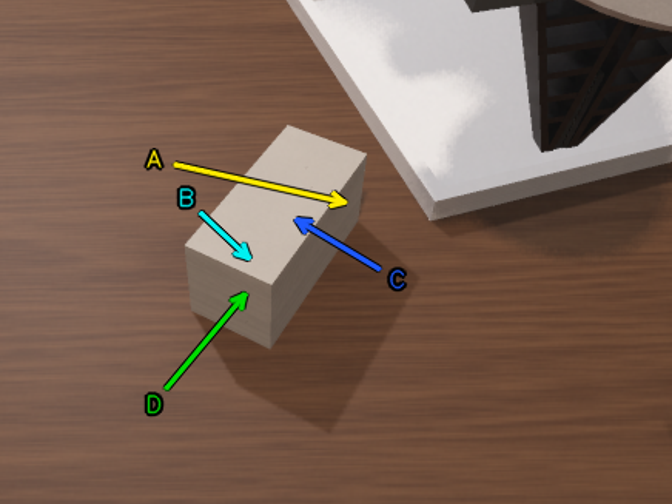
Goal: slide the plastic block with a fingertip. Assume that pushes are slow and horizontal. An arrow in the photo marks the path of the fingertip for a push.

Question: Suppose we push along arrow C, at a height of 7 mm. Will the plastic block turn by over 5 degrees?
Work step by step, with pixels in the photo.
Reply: The push goes from [378, 268] to [297, 220].
In the photo, it goes mostly left.
The center of mass is at [279, 231]. Projected to the push's height, it's at [278, 250].
The push's line passes above the center of mass.
Pushing left, above the center of mass, turns it counterclockwise.
Answer: Yes
